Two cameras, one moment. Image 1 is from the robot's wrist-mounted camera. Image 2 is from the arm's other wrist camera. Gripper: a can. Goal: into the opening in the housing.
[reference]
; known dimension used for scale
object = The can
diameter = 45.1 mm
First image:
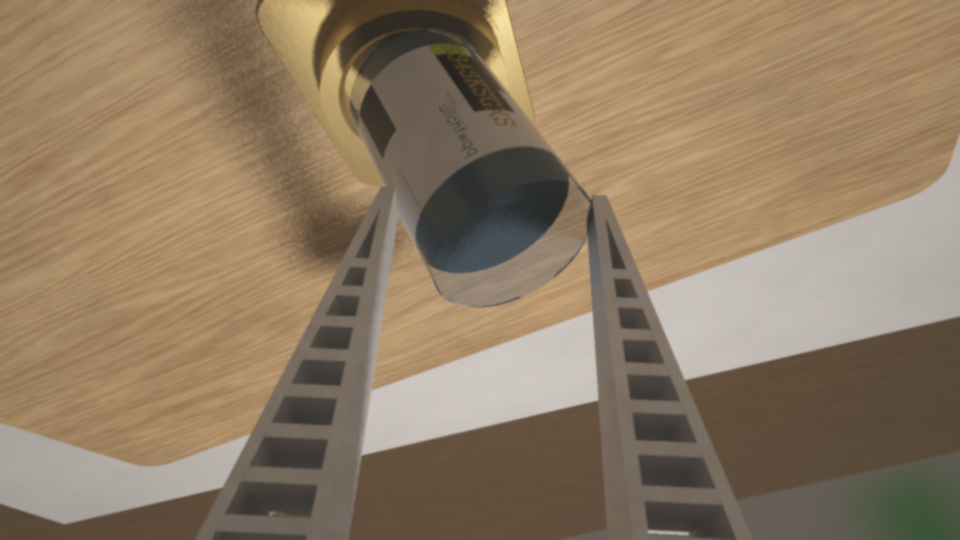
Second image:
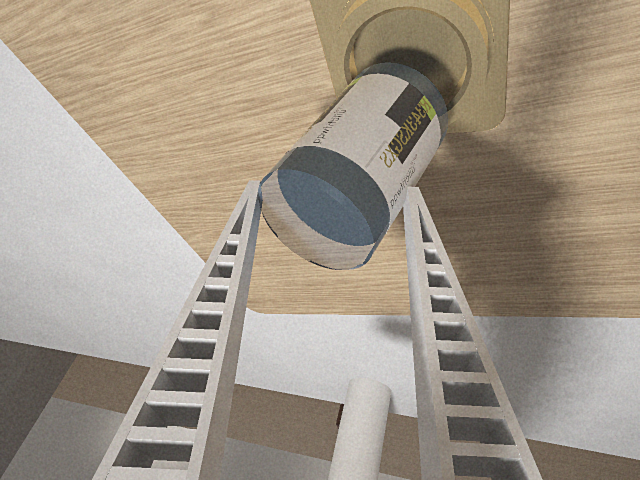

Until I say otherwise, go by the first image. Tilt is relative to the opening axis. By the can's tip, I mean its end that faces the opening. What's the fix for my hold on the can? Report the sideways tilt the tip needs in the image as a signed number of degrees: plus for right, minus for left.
15°
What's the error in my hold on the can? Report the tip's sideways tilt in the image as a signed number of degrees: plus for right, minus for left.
-15°
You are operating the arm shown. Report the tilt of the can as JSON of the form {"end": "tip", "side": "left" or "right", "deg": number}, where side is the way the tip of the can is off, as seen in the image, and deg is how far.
{"end": "tip", "side": "left", "deg": 15}
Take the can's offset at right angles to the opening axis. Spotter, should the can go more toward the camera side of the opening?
No
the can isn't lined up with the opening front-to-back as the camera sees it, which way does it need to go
back, away from the camera
